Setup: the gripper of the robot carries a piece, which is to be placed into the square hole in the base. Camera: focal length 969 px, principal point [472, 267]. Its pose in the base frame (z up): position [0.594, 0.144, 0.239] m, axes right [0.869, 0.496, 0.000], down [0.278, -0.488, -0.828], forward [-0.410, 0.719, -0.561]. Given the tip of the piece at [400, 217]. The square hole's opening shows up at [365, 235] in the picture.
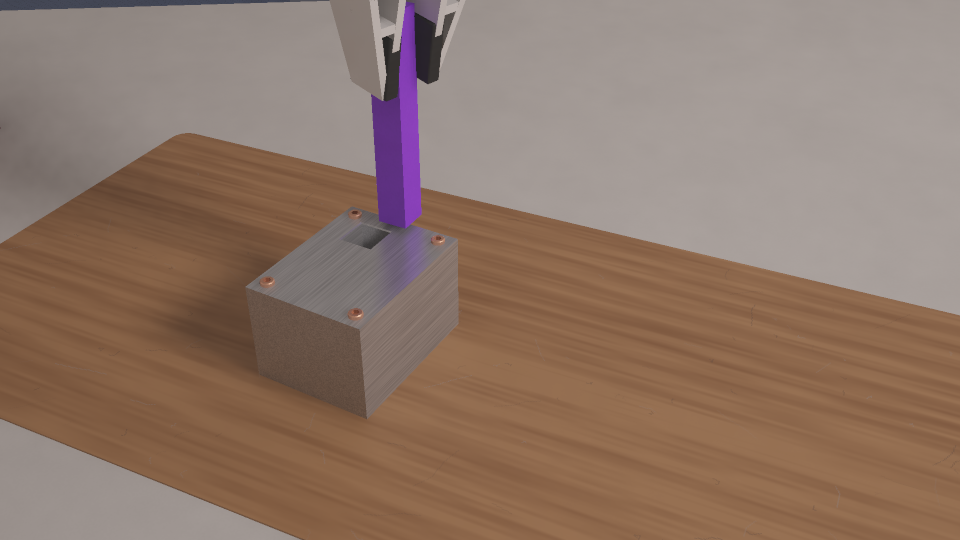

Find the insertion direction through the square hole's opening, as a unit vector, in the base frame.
[0.00, 0.00, -1.00]

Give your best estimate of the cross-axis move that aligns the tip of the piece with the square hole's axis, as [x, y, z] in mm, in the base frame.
[-6.2, -14.9, 0.0]

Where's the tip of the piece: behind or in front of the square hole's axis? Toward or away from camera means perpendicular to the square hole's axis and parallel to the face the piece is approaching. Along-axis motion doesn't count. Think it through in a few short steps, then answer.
Leading end at [400, 217], square hole at [365, 235]
Gap along the axis ≈ 1.9 mm
Pushed straight in, it lands at [400, 221]
Its miss has a component of 11.5 px away from the viewer
Scale that way ≈ 1.36 px/mm
Offset = 11.5 / 1.36 = 8.5 mm
=> behind

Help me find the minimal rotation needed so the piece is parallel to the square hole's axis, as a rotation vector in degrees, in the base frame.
[0, 0, 0]

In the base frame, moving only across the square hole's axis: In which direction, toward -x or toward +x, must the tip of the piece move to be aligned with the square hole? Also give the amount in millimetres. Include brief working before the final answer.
Move to the right ≈ -13.7 mm, along [0.81, 0.59, 0.00]
Move away from the viewer ≈ -8.5 mm, along [-0.59, 0.81, 0.00]
x: -13.7 × 0.81 + -8.5 × -0.59 = -6.1 mm
=> -x, 6.1 mm

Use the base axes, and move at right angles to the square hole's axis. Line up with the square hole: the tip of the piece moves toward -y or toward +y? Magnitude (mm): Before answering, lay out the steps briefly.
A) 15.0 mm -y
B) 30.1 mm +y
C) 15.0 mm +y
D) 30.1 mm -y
Move to the right ≈ -13.7 mm, along [0.81, 0.59, 0.00]
Move away from the viewer ≈ -8.5 mm, along [-0.59, 0.81, 0.00]
y: -13.7 × 0.59 + -8.5 × 0.81 = -15.0 mm
=> A

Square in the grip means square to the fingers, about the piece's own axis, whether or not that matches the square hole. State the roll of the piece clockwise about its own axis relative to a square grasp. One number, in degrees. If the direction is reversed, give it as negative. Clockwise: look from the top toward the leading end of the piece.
-16

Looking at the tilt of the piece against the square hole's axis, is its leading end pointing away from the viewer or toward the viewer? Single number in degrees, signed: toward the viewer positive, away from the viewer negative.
0
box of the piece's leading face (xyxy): [379, 207, 421, 228]
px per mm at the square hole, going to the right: 2.6
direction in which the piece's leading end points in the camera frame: [0.00, 0.83, 0.56]
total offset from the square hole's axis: 16.1 mm
